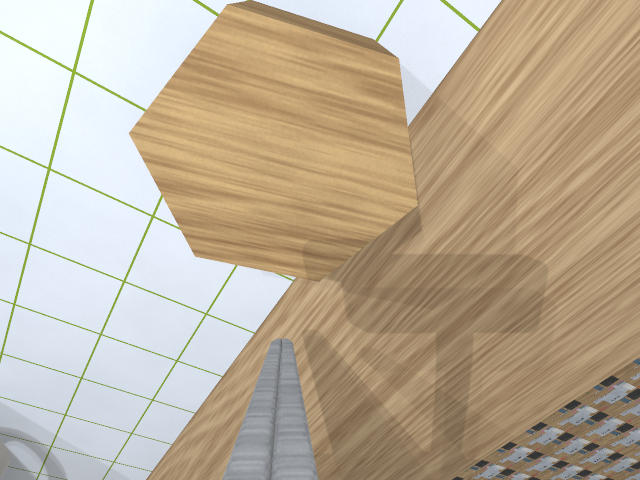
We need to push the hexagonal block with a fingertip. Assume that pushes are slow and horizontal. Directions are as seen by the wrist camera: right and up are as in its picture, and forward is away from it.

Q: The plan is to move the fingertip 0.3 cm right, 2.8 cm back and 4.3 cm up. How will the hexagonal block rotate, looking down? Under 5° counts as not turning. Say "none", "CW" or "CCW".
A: none
